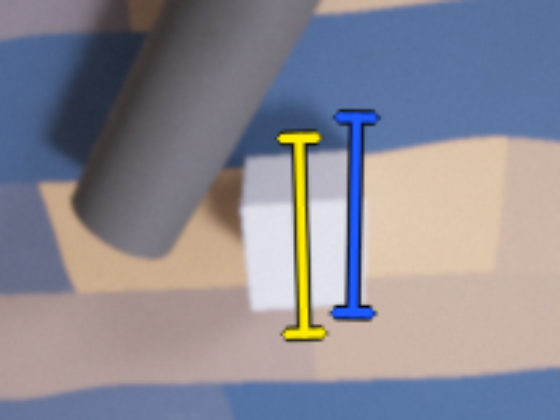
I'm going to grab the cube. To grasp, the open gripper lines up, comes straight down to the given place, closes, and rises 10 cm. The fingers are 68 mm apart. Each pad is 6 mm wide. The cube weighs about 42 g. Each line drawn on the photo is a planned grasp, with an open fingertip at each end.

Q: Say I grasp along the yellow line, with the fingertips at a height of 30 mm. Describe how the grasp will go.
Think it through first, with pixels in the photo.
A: Open fingertips: (299, 137) and (304, 333)
Way in: clear.
The fingers overlap it by 6 mm from their tips.
Width at the pads: 35 mm
Once gripped, the pads press on it head-on.
Weight: about 42 g
Center of mass: (304, 229), 1 mm horizontally from the middle of where it's gripped
The pads can hold that.
Answer: It's held firmly, and lifts cleanly.
